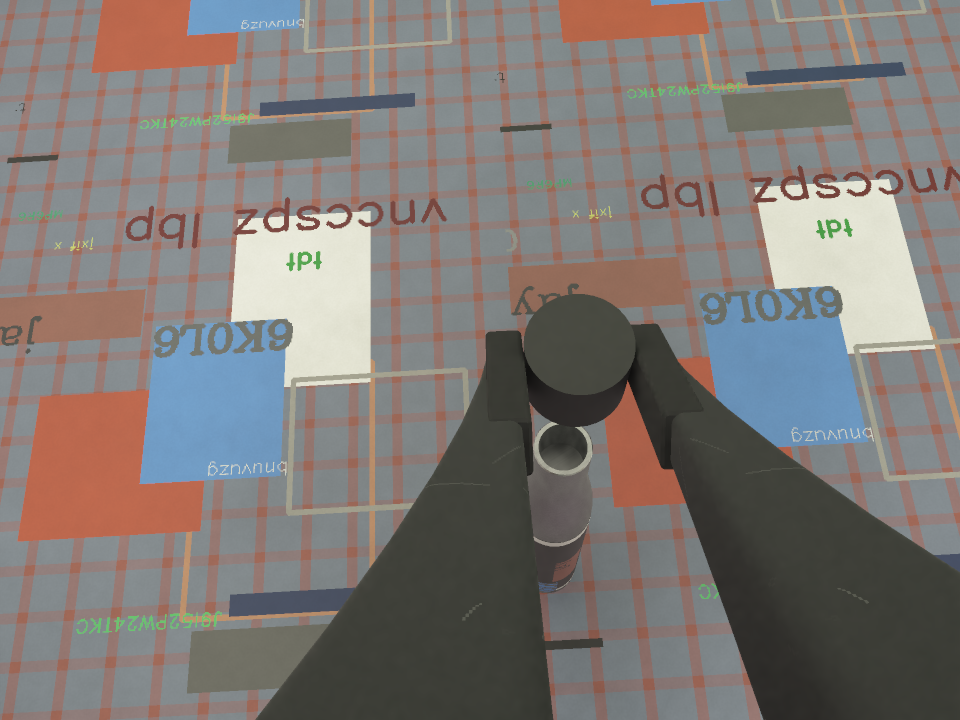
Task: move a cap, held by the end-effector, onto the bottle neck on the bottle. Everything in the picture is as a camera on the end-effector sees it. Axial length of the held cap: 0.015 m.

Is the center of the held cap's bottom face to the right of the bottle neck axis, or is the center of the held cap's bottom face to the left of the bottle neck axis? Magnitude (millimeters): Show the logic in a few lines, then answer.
Bottom at x=574, y=379, bottle neck at x=563, y=447
Gap along the axis ≈ 40.8 mm
Pushed straight on, it lands at x=563, y=450
Its miss has a component of 1.1 px to the right
Scale that way ≈ 4.53 px/mm
Offset = 1.1 / 4.53 = 0.2 mm
=> right, 0.2 mm
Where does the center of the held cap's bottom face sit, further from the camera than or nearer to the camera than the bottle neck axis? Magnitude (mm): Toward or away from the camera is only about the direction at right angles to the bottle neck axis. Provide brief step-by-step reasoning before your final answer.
Bottom at x=574, y=379, bottle neck at x=563, y=447
Gap along the axis ≈ 40.8 mm
Pushed straight on, it lands at x=563, y=450
Its miss has a component of 3.4 px nearer to the camera
Scale that way ≈ 4.29 px/mm
Offset = 3.4 / 4.29 = 0.8 mm
=> nearer, 0.8 mm
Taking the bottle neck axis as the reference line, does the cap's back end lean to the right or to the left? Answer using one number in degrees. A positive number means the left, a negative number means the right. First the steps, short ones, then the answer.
Bottom at x=574, y=379
10 mm back along its center line: x=577, y=356
If it were straight, that would be at x=577, y=356
The difference has a component of 0.0 px to the right
At about 5.88 px/mm, that's 0.0 / 5.88 = 0.0 mm
Its back end leans asin(0.0 / 10) = 0° that way
=> 0
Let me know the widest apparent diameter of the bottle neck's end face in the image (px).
60 px
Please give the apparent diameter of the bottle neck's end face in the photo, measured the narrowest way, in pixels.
56 px
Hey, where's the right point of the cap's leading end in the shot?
x=625, y=386
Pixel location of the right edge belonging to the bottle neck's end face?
x=592, y=451
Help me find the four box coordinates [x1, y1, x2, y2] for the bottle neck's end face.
[533, 419, 593, 475]
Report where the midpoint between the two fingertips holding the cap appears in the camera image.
x=572, y=351
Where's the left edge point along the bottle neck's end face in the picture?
x=533, y=442
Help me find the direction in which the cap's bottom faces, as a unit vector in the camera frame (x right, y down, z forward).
[0.04, 0.41, 0.91]
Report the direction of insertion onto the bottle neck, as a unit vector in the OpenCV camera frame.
[0.04, 0.41, 0.91]
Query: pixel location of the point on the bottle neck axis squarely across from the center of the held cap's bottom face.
x=573, y=375
